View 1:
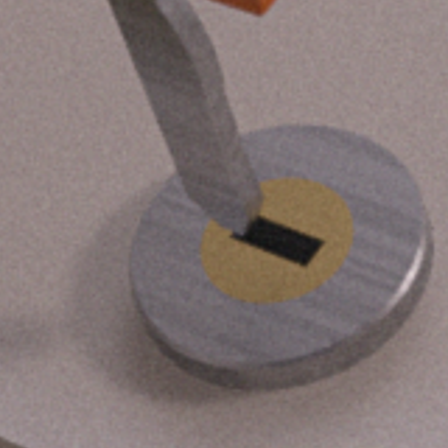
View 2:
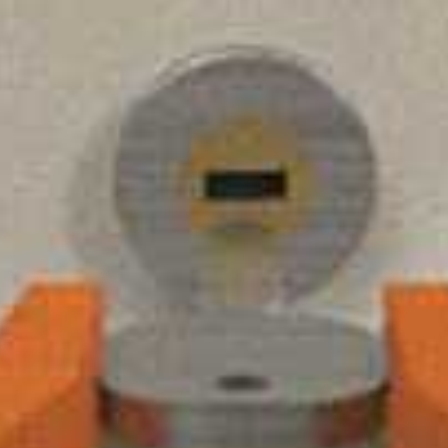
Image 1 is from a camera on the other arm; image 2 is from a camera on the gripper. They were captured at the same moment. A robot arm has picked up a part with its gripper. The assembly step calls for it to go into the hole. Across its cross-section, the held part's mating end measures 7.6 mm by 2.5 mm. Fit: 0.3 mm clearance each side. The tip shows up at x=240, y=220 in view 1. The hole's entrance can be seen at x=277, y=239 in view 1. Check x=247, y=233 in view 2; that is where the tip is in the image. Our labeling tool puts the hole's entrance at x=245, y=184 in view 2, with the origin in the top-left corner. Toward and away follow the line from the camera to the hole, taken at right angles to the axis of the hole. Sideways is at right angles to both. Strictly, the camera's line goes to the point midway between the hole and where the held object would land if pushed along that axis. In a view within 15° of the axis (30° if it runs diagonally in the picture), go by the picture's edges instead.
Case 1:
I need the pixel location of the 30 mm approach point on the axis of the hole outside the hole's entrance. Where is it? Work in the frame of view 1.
x=199, y=24

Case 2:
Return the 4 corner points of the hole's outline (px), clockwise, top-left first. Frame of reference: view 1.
x=248, y=211, x=326, y=241, x=306, y=268, x=228, y=237

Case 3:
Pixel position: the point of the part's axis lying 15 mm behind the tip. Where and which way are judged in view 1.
x=197, y=110

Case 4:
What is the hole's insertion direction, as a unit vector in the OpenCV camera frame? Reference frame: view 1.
[0.03, 0.65, 0.76]

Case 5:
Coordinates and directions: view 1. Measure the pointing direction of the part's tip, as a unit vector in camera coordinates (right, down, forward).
[0.06, 0.67, 0.74]

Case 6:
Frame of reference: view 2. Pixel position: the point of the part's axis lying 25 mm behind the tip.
x=245, y=307

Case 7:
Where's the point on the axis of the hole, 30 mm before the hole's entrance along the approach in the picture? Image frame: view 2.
x=254, y=269

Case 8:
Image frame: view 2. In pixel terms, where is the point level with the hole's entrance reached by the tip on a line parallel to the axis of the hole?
x=245, y=215

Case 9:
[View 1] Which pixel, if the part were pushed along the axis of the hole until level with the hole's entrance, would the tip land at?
x=257, y=266

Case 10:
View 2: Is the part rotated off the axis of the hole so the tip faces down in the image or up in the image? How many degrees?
1° down

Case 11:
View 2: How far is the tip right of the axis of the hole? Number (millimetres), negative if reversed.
0.0

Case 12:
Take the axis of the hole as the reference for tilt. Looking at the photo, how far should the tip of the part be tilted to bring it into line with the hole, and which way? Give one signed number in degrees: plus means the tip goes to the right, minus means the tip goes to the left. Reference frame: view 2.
-2°

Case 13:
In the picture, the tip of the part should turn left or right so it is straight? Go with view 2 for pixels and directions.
left

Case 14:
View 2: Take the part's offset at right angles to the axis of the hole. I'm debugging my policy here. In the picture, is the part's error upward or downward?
Downward
